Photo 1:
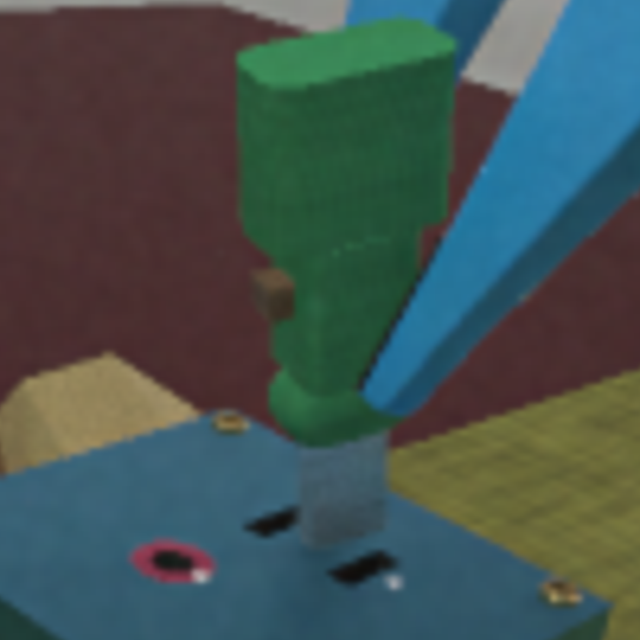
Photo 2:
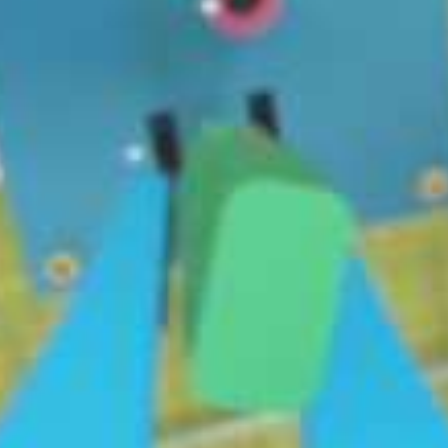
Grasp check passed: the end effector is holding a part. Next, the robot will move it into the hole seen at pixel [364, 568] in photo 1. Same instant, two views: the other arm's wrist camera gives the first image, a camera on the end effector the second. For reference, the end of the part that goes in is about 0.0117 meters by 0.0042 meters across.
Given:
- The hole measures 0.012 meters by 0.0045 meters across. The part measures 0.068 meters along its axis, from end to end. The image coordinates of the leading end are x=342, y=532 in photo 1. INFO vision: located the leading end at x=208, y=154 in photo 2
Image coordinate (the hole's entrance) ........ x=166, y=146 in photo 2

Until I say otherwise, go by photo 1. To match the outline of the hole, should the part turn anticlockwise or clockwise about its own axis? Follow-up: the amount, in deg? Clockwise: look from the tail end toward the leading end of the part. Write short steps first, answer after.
Across its leading end, its midline runs from x=305, y=543 to x=377, y=521
Matched to the hole, that would run from x=315, y=551 to x=368, y=514
So it's rolled about 22° clockwise
So: 22 degrees anticlockwise

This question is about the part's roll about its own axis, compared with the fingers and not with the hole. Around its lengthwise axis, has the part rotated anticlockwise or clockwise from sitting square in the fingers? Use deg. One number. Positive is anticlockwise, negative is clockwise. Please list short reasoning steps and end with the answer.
Across its leading end, its midline runs from x=305, y=543 to x=377, y=521
Square in the fingers, that would run from x=308, y=547 to x=374, y=518
So it's rolled about 9° clockwise
So: -9

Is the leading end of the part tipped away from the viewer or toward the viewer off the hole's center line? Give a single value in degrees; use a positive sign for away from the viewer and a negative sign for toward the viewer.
12

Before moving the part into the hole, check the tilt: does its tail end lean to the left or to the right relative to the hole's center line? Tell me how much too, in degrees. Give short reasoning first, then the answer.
Leading end at x=342, y=532
50 mm back along its center line: x=344, y=198
If it were straight, that would be at x=412, y=175
The difference has a component of 60.1 px to the left
At about 8.34 px/mm, that's 60.1 / 8.34 = 7.2 mm
Its tail end leans asin(7.2 / 50) = 8° that way, so its leading end points to the right
So: 8 degrees left

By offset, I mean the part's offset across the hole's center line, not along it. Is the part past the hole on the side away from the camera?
Yes

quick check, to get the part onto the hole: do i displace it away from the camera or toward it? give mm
toward the camera, 5.1 mm

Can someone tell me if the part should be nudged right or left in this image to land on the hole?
It should be nudged right.

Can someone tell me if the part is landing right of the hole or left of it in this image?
It's landing left of it.
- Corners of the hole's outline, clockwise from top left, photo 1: x=323, y=573, x=378, y=549, x=403, y=563, x=349, y=587
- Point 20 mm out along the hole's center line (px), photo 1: x=392, y=434
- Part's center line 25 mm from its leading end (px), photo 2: x=225, y=194
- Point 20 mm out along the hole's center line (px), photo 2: x=180, y=207
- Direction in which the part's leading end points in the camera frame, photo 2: [-0.11, -0.19, 0.98]
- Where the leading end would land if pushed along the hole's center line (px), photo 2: x=206, y=149
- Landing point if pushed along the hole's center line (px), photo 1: x=339, y=545
